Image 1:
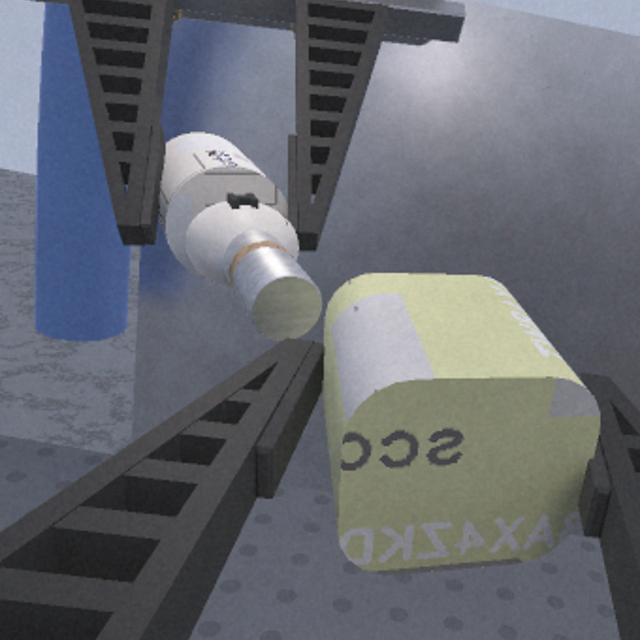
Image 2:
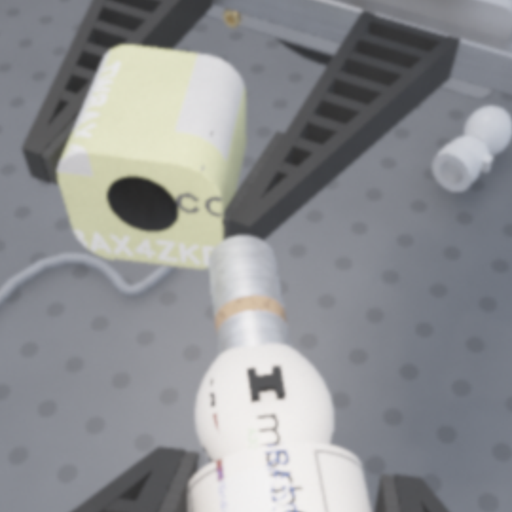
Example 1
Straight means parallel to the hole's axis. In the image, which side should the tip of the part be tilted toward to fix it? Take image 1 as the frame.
Left
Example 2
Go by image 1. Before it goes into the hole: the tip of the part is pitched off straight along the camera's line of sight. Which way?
Away from the lens
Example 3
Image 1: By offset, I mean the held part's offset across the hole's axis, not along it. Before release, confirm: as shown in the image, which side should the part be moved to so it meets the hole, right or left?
Right
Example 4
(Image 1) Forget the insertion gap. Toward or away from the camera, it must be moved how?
Away from the camera
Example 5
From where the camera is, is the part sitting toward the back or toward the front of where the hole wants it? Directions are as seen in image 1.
front
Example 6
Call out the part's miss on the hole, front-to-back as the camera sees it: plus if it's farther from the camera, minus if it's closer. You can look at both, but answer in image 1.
-5.0 mm
